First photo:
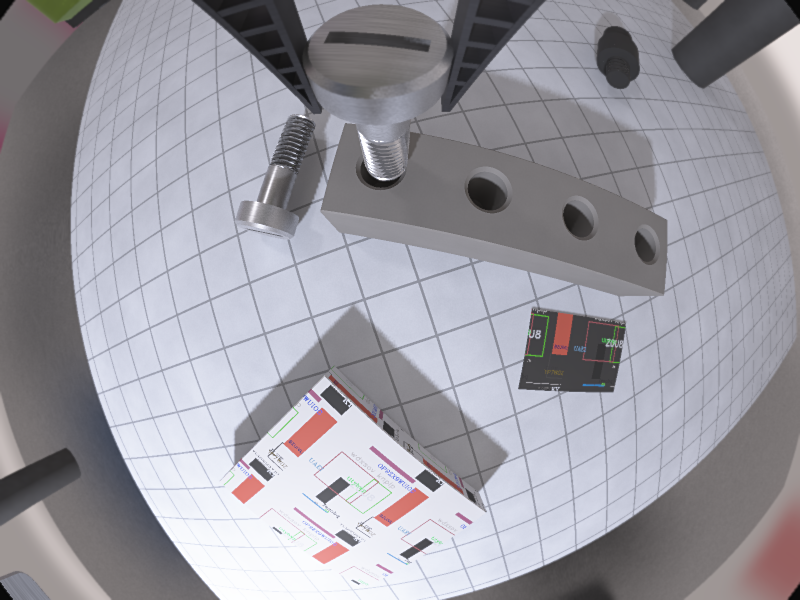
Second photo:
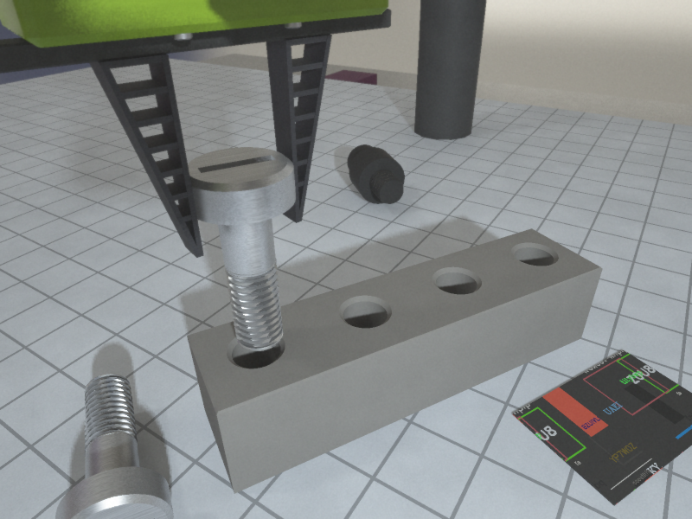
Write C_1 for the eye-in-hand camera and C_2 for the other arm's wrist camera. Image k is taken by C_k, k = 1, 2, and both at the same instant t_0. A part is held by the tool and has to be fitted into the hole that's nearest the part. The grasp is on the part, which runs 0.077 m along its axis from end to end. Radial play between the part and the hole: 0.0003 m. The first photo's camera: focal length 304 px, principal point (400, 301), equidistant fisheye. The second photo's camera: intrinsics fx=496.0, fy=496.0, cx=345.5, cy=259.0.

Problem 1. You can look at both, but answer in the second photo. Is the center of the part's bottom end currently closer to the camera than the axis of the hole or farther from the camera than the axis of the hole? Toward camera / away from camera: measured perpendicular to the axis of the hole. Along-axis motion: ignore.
Farther
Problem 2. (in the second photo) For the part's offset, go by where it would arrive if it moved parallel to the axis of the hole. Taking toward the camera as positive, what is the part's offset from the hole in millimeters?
-1.2 mm
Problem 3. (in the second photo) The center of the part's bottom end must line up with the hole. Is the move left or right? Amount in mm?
2.4 mm left
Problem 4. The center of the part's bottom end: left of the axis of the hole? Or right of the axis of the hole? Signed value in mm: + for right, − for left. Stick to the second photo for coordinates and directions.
2.4
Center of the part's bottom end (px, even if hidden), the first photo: (386, 162)
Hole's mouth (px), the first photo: (381, 166)
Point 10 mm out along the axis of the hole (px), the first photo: (379, 157)
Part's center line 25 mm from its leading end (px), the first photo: (384, 136)
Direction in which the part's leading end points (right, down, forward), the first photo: [-0.01, -0.01, 1.00]
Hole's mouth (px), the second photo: (256, 348)
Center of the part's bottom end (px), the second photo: (260, 336)
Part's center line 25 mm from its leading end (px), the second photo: (253, 288)
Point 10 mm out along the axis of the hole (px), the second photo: (253, 329)
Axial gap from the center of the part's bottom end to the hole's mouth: 4.8 mm
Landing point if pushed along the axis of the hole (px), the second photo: (261, 345)
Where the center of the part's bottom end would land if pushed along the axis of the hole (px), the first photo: (386, 166)
